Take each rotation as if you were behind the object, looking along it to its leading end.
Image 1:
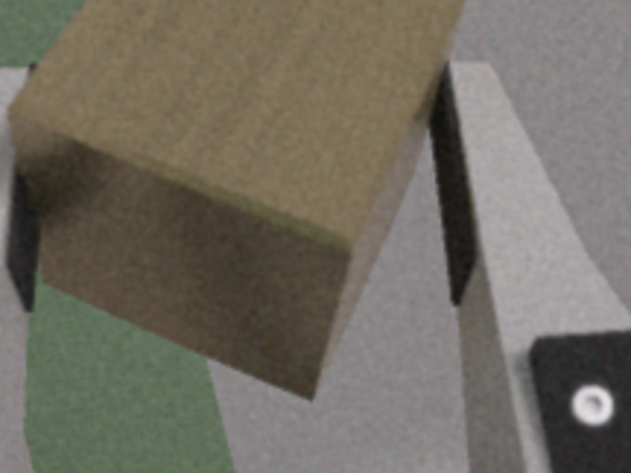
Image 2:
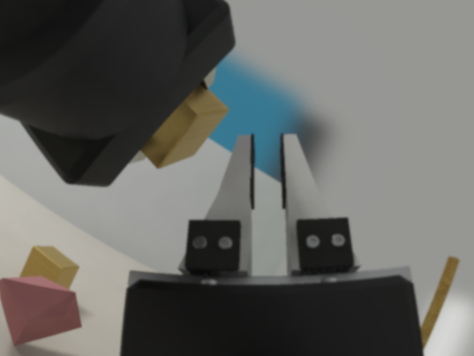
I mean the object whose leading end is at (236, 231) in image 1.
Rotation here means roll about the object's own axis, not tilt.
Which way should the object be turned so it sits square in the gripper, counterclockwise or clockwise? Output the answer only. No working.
Counterclockwise

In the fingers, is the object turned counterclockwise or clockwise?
Clockwise
